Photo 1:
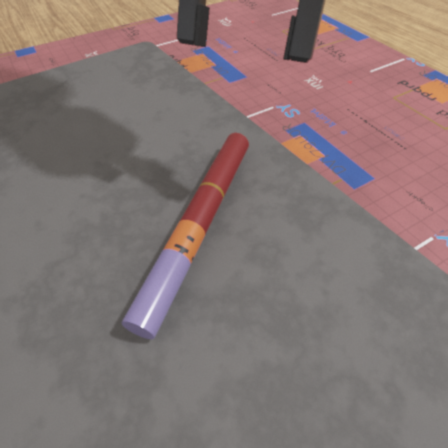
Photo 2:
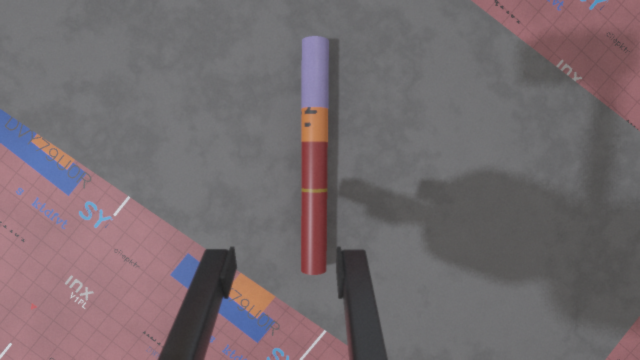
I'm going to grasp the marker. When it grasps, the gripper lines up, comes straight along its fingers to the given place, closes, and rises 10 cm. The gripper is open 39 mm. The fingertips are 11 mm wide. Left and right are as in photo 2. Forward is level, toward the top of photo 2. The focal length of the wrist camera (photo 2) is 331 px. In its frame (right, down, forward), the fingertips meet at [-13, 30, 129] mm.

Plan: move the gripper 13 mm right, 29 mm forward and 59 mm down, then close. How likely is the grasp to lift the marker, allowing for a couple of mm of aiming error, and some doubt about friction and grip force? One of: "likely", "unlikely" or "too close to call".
unlikely

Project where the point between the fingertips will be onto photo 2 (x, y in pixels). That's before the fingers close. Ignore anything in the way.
[317, 174]
